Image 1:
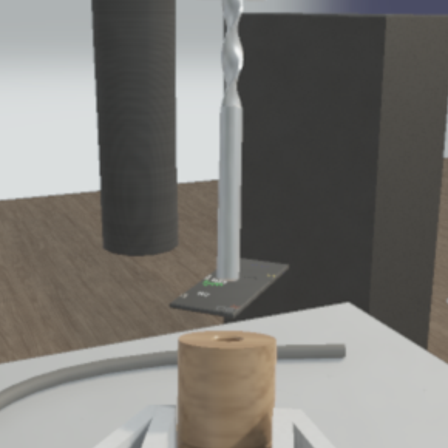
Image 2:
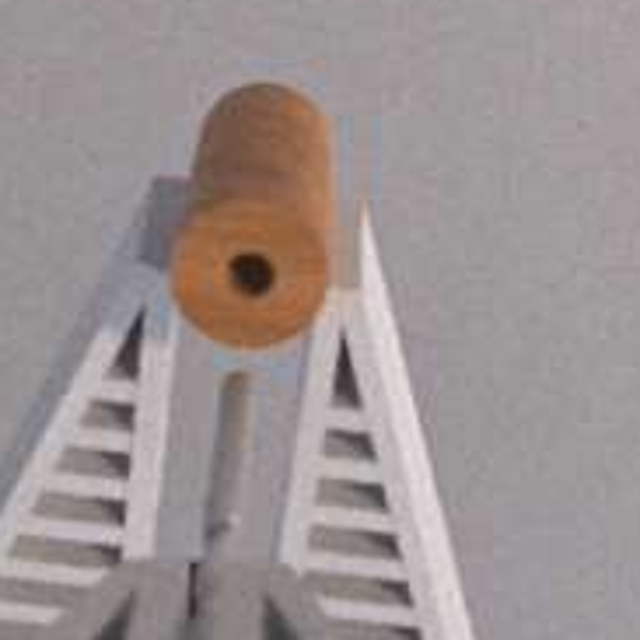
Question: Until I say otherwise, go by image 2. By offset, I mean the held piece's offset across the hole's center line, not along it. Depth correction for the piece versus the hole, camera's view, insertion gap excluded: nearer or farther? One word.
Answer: nearer
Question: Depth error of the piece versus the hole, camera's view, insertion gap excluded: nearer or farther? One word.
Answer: farther
